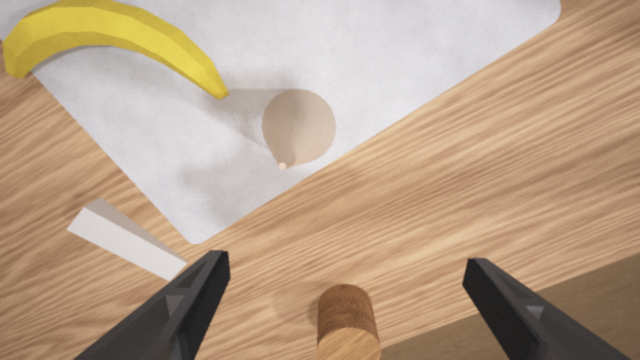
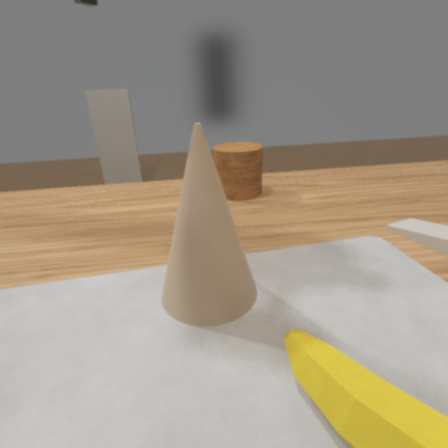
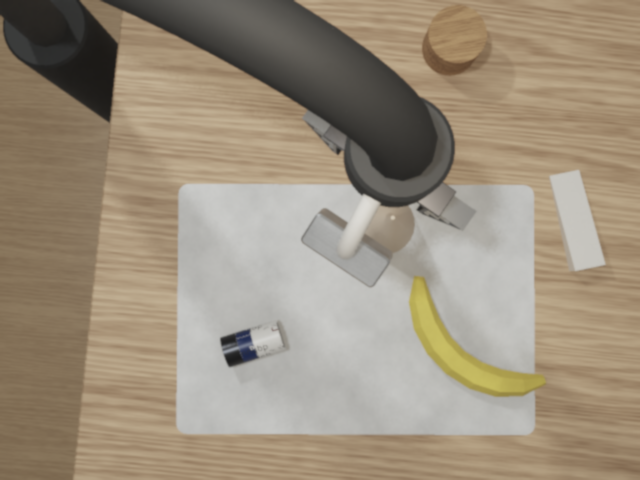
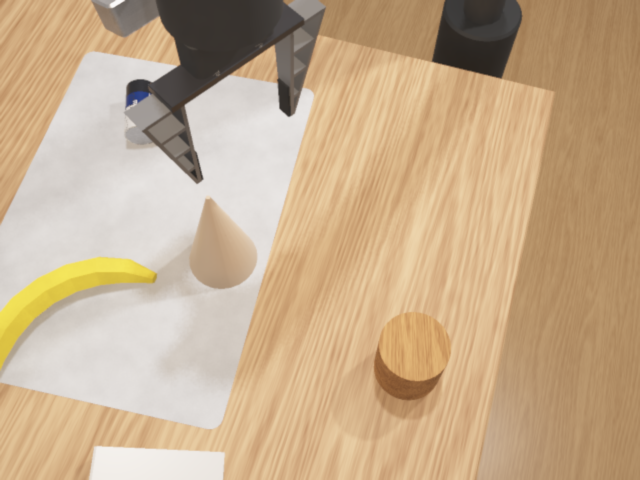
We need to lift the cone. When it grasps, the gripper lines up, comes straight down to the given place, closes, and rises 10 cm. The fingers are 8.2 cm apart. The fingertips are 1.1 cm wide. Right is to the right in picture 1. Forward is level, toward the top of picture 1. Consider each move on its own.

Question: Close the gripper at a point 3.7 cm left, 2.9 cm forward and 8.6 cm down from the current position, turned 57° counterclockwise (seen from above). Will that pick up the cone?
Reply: No

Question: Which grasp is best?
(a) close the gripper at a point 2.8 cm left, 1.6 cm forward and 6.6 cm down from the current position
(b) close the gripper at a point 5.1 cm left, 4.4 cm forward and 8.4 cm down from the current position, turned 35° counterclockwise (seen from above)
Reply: (a)

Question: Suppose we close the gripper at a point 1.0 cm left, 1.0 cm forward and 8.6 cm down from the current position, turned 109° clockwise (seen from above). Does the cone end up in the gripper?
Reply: No.

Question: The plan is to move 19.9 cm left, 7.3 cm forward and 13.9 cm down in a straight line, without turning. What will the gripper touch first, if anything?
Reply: Nothing

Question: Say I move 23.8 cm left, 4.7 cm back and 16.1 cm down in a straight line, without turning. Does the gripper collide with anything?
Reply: No
